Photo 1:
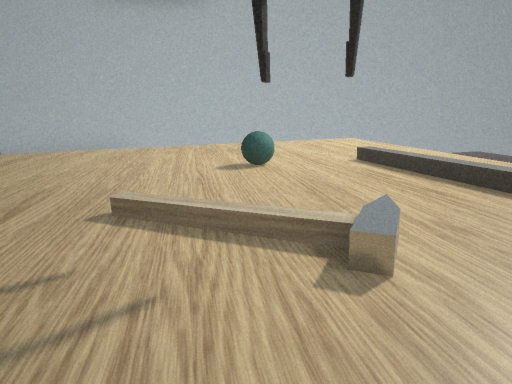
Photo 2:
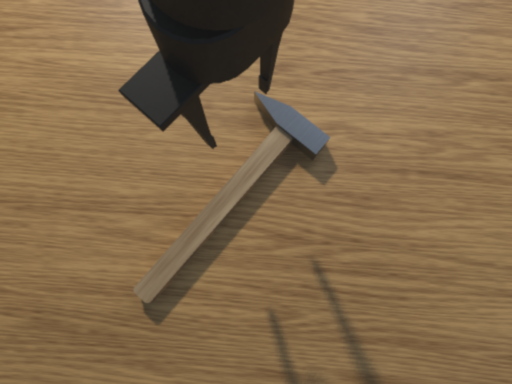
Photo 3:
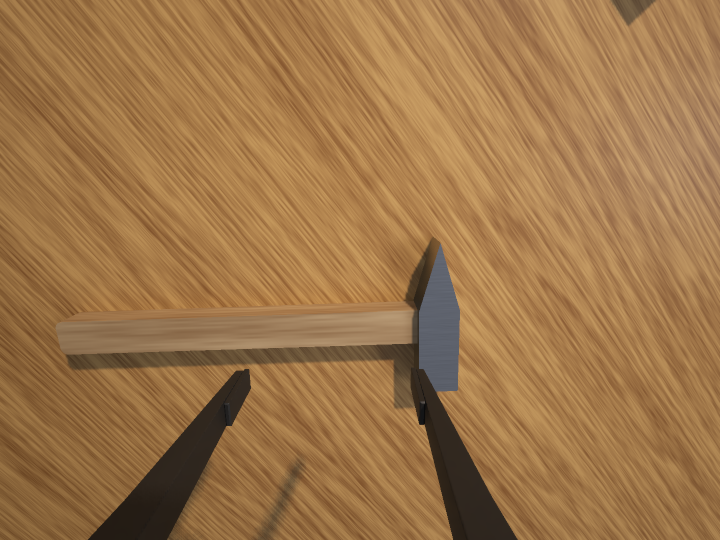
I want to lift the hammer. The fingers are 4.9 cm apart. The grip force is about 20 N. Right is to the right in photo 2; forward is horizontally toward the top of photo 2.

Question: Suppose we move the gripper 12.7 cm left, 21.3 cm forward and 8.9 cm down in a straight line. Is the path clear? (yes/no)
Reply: no
